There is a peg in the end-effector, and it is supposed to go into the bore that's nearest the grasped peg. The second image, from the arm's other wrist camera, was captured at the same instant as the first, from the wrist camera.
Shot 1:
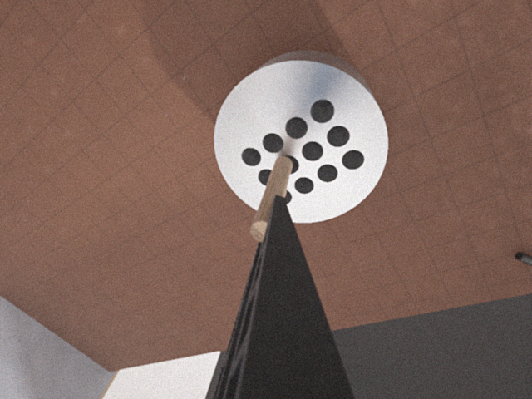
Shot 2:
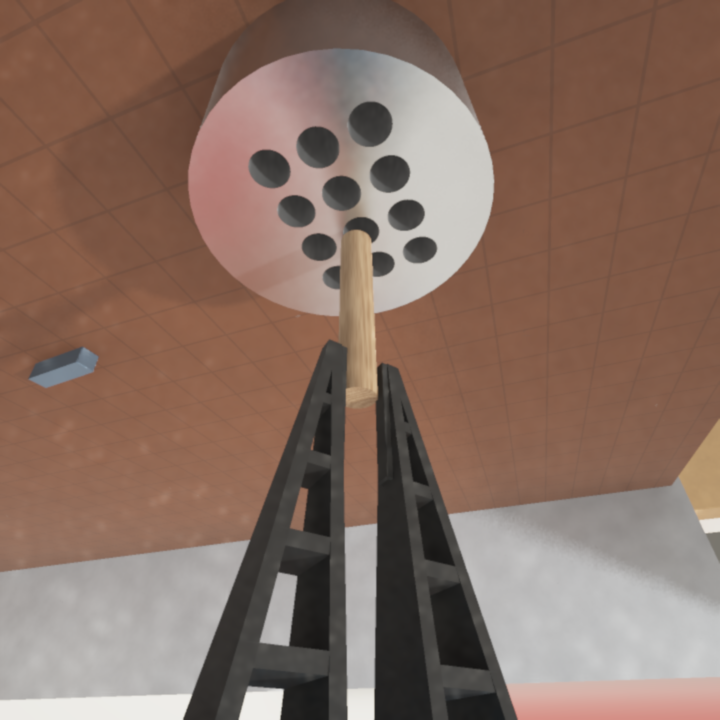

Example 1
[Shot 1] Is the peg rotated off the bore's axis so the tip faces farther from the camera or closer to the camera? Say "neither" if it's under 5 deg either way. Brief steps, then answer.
Tip at (283, 164)
50 mm back along its center line: (270, 208)
If it were straight, that would be at (268, 210)
The difference has a component of 2.6 px closer to the camera
At about 1.65 px/mm, that's 2.6 / 1.65 = 1.6 mm
Its tail end leans asin(1.6 / 50) = 2° that way, so its tip points farther from the camera
Answer: neither
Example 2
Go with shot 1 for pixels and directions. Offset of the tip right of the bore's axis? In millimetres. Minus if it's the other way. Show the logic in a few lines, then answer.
Tip at (283, 164), bore at (288, 165)
Gap along the axis ≈ 2.4 mm
Pushed straight in, it lands at (283, 162)
Its miss has a component of 5.5 px left
Scale that way ≈ 1.57 px/mm
Offset = 5.5 / 1.57 = 3.5 mm
Answer: -3.5
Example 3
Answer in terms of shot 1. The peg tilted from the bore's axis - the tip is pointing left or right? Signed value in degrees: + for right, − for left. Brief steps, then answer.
Tip at (283, 164)
50 mm back along its center line: (270, 208)
If it were straight, that would be at (268, 210)
The difference has a component of 1.2 px right
At about 2.07 px/mm, that's 1.2 / 2.07 = 0.6 mm
Its tail end leans asin(0.6 / 50) = 1° that way, so its tip points left
Answer: -1
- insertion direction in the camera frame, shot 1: [0.18, -0.54, 0.82]
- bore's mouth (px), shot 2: (361, 232)
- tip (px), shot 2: (356, 242)
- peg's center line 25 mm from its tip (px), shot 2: (356, 289)
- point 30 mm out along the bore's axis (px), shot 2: (364, 289)
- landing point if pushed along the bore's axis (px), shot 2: (355, 238)
